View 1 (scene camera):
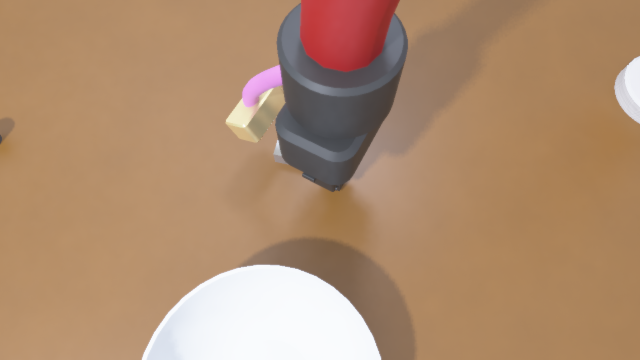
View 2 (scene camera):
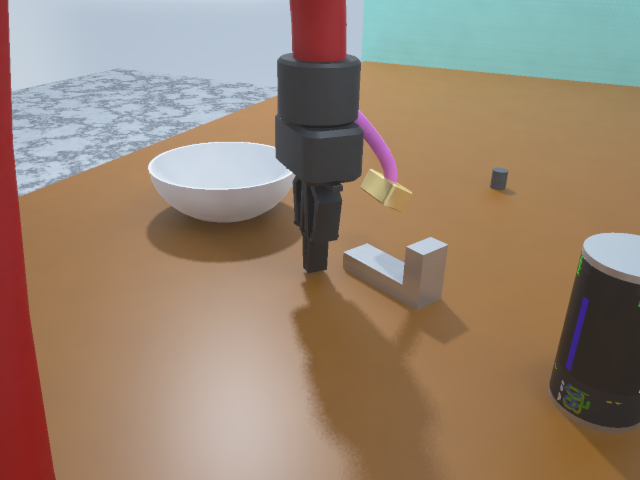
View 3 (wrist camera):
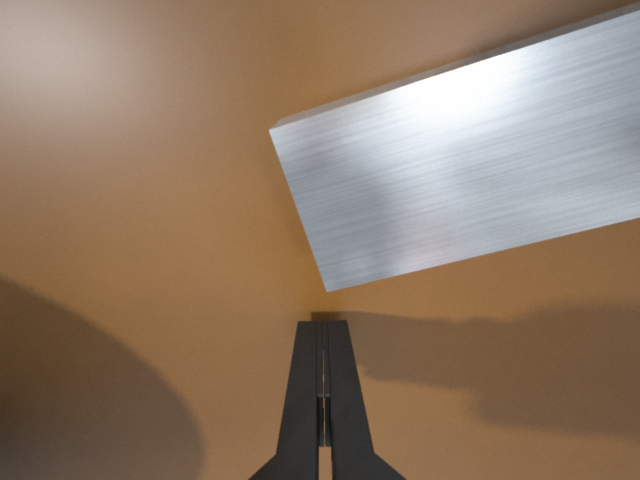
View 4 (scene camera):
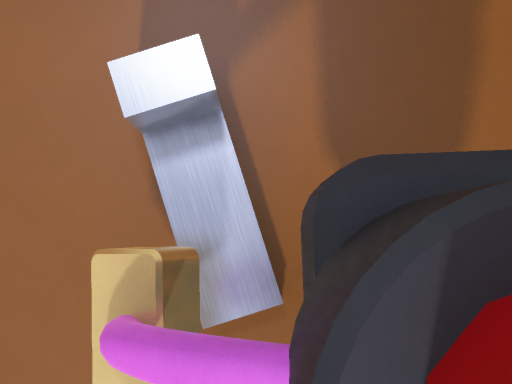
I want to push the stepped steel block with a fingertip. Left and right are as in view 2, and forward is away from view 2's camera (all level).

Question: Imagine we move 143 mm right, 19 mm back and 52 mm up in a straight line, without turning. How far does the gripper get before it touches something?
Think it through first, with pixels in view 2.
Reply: Path of the gripper's tip: (314, 268) to (464, 233)
Height above the table: 5 mm to 57 mm
After 28 mm, a finger hits the stepped steel block at (347, 254).
Answer: About 28 mm
